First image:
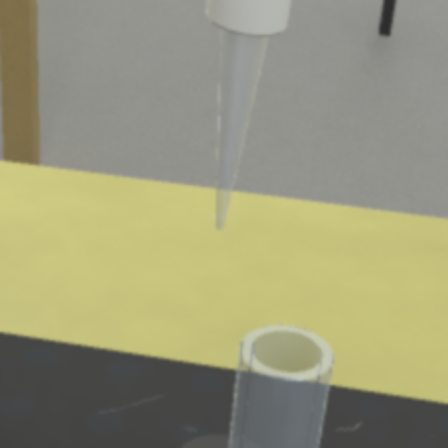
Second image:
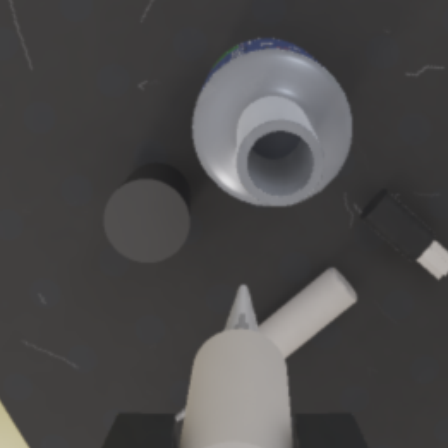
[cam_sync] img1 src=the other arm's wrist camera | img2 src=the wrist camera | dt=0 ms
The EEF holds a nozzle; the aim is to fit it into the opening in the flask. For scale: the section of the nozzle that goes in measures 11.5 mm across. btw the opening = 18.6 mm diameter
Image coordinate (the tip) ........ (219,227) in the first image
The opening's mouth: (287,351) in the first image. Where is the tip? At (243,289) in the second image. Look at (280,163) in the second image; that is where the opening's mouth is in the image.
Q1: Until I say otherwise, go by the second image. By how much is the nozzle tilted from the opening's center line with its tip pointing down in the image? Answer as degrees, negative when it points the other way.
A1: 2

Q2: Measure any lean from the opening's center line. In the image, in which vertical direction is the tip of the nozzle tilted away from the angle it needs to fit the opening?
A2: Down

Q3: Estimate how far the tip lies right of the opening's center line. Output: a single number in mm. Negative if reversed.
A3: -10.1

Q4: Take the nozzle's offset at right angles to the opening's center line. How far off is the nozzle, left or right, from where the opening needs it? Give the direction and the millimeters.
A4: 10.1 mm left

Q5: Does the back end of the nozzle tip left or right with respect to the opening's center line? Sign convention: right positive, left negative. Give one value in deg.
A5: -1

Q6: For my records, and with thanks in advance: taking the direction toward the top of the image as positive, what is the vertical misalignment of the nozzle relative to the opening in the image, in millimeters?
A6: -29.6 mm

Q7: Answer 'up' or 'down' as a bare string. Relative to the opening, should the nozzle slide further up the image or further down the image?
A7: up
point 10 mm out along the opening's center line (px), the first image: (291,318)
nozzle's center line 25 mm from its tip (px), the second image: (242,321)
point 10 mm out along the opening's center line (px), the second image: (282,170)
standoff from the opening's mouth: 20.4 mm
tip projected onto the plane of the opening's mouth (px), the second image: (243,265)
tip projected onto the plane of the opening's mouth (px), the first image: (213,293)

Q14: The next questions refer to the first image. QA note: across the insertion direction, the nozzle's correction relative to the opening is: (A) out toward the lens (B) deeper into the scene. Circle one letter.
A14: A

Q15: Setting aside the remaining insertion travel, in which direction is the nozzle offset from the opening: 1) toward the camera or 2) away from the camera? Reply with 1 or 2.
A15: 2
